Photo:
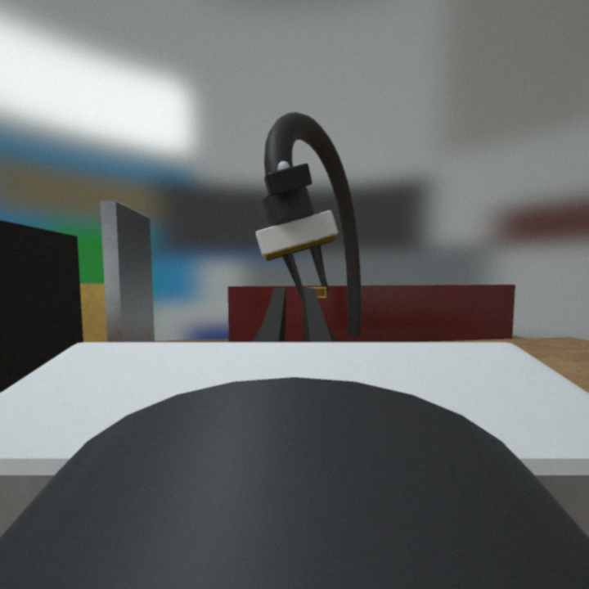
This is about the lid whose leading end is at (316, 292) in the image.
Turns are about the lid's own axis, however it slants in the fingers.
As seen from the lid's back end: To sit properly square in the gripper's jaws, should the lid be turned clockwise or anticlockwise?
Clockwise
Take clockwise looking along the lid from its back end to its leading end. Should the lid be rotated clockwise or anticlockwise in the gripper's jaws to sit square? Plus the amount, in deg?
16.7° clockwise
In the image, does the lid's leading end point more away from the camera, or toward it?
Toward
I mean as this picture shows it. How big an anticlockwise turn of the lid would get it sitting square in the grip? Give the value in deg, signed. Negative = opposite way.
+16.7
